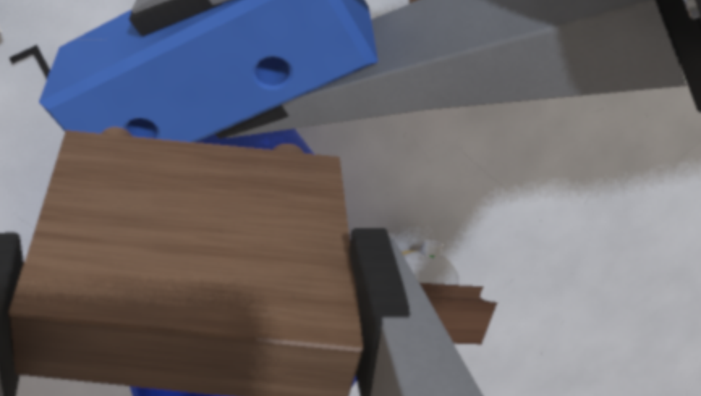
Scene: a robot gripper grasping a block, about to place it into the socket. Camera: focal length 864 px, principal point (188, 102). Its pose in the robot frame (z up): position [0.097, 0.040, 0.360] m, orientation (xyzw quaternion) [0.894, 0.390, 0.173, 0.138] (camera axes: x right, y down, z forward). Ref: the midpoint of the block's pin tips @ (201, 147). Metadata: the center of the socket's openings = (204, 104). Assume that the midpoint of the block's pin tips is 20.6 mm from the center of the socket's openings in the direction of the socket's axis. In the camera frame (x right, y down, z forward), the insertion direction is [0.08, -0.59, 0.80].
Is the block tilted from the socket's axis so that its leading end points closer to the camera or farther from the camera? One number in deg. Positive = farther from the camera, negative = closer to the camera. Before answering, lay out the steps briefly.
If it were straight, the block would be seen about 40° from end-on
It's seen about 38° from end-on
Its tail end leans 40 - 38 = 2° closer to the camera, so its leading end points farther from the camera
Answer: 2
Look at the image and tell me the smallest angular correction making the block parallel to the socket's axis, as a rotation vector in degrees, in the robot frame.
[2, 1, 0]
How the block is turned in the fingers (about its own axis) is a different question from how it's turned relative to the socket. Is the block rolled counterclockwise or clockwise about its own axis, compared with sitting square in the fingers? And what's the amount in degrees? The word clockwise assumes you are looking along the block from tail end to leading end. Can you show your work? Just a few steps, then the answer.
Across its leading end, its midline runs from (100, 137) to (303, 157)
Square in the fingers, that would run from (100, 143) to (304, 151)
So it's rolled about 4° clockwise
Answer: 4° clockwise
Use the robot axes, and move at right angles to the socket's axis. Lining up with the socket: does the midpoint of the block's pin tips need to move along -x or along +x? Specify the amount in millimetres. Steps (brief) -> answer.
Move right ≈ -0.4 mm, along [0.70, 0.67, 0.26]
Move farther from the camera ≈ 3.9 mm, along [0.72, -0.65, -0.25]
x: -0.4 × 0.7 + 3.9 × 0.72 = 2.5 mm
Answer: 2.5 mm +x
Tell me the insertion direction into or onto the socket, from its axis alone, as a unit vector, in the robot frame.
[0.00, 0.36, -0.93]
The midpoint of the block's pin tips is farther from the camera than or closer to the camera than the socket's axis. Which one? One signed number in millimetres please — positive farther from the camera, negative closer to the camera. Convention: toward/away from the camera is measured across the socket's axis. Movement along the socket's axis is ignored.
-3.9
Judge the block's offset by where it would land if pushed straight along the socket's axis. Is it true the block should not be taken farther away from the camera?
No
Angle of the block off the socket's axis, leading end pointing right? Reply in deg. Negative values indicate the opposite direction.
-1
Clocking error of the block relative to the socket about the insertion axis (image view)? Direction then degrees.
CW 36 deg
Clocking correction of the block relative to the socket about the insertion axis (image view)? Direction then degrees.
CCW 36 deg
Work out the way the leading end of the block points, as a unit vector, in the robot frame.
[0.01, 0.34, -0.94]
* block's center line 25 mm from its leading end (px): (194, 228)
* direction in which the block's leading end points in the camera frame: [0.07, -0.57, 0.82]
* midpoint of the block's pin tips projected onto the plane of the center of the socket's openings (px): (208, 91)
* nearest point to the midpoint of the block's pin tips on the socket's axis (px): (198, 161)
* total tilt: 2°
